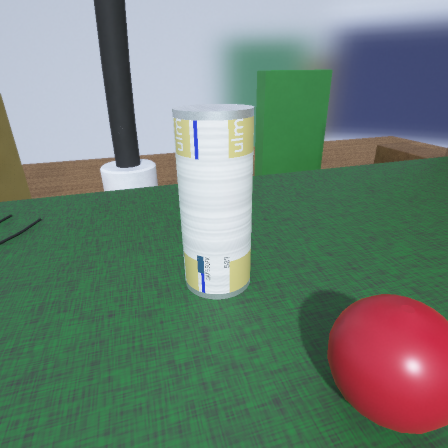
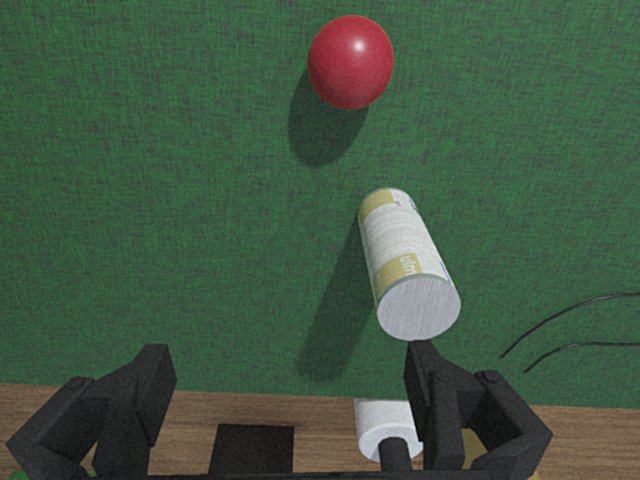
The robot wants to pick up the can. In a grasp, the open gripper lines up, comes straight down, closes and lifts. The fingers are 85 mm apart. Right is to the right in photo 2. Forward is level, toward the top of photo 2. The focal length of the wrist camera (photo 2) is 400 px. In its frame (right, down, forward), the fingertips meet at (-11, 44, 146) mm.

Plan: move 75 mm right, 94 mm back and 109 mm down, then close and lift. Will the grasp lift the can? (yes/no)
no
